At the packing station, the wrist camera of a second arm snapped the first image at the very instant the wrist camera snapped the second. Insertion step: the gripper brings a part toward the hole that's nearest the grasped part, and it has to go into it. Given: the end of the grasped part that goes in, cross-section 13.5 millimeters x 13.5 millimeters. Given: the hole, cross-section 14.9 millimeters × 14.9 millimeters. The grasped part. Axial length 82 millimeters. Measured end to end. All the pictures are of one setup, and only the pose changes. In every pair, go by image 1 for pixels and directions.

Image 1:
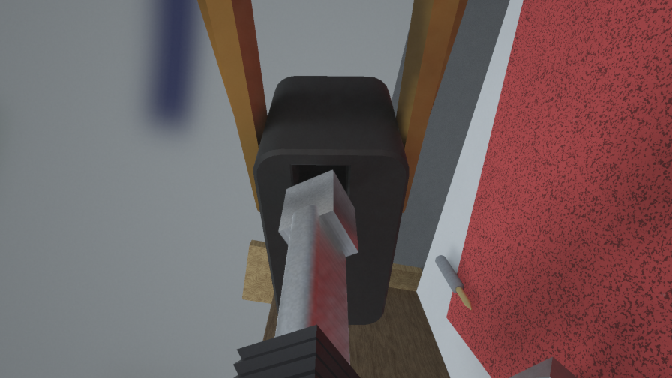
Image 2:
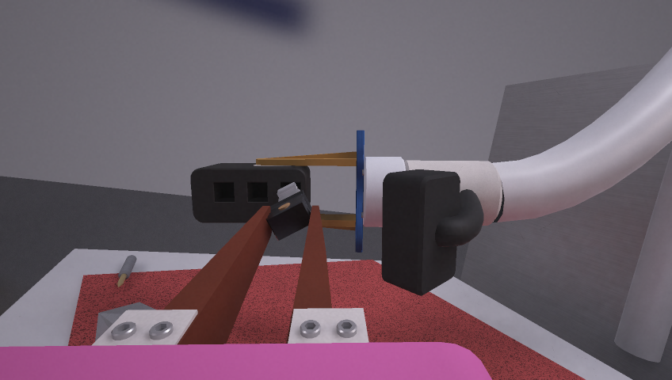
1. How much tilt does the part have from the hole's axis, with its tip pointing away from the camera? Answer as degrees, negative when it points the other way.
7
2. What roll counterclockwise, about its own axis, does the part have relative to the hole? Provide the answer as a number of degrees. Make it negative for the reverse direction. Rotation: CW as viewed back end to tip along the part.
26
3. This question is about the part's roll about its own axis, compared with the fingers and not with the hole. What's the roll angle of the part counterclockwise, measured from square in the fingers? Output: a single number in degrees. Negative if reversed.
26
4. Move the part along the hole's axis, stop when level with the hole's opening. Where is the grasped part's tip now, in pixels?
(321, 188)

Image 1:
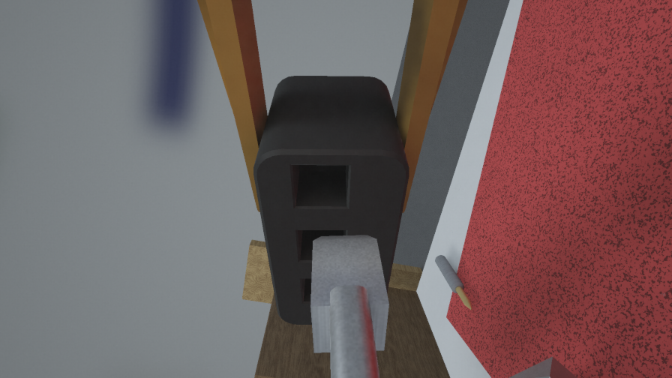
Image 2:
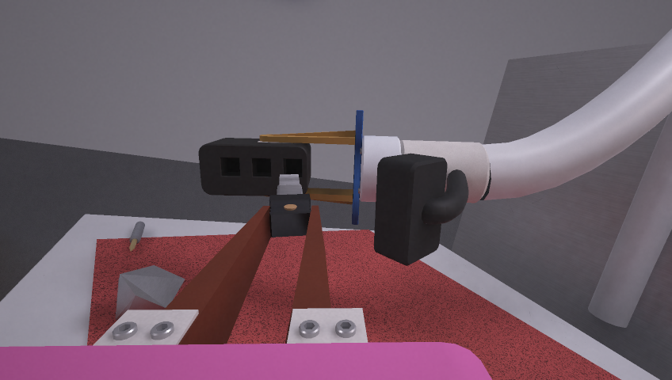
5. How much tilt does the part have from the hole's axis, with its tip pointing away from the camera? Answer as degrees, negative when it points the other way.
8
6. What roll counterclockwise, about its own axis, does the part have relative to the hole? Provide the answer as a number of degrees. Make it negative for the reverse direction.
1
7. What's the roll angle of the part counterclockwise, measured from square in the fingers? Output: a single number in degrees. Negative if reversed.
0
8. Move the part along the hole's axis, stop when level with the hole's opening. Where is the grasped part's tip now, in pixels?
(342, 188)

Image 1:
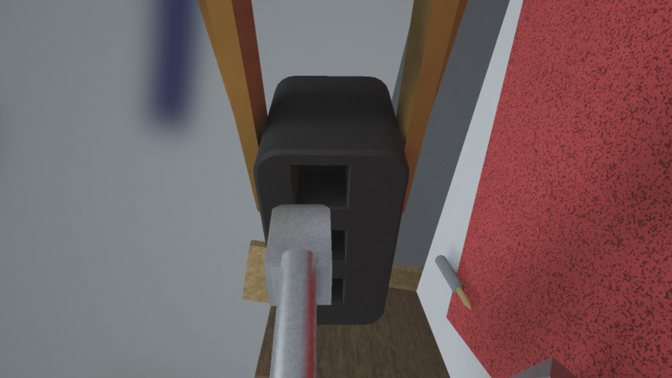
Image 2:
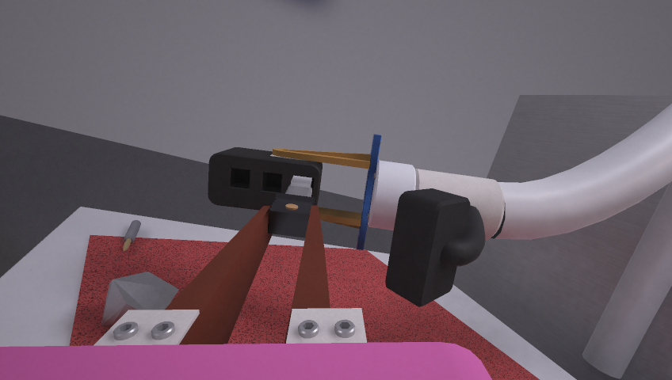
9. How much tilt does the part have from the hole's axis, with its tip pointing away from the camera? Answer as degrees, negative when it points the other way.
1
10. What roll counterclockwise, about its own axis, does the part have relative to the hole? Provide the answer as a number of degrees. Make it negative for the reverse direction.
-1
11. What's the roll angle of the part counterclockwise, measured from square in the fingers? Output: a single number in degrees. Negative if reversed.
-8
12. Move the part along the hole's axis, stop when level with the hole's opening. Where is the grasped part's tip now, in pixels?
(305, 189)

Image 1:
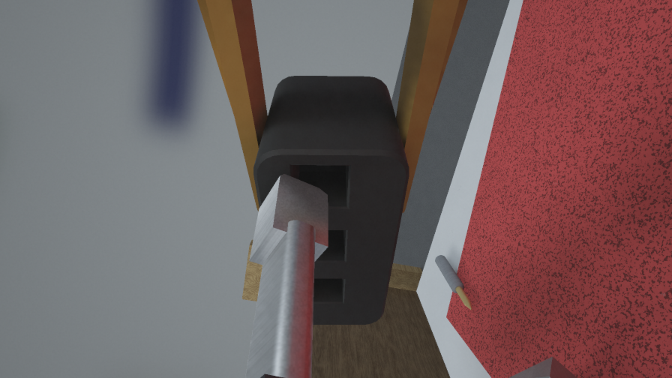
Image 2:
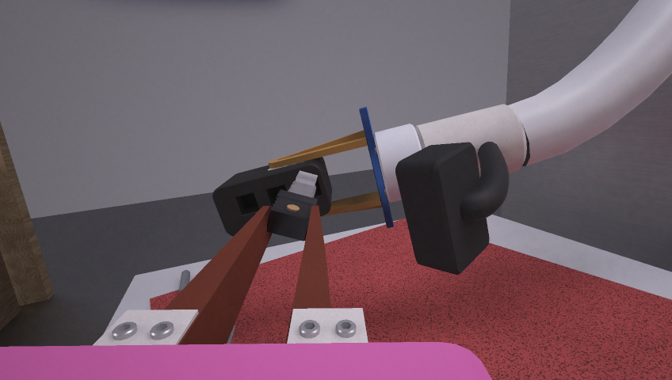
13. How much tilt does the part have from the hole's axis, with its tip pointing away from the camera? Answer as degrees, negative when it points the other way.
-2
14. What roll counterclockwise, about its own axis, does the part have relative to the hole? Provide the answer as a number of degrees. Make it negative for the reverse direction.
-30
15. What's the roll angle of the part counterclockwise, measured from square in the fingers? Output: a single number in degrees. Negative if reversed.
-15
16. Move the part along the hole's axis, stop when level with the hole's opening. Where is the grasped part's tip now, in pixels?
(294, 186)

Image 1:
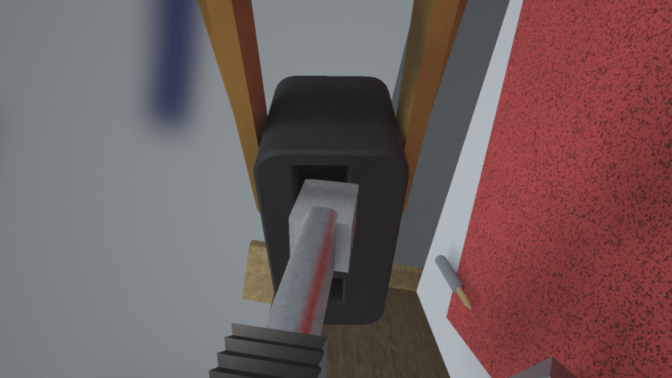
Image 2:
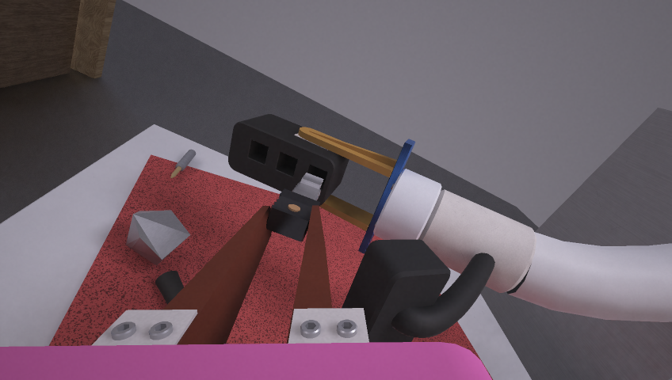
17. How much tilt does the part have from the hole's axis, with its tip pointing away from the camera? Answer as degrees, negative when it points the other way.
10
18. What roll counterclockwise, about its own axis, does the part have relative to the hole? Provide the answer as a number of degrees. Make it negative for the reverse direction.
-1
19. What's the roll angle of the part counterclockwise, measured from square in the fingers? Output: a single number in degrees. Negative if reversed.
-20
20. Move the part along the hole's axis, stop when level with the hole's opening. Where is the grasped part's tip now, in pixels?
(333, 187)
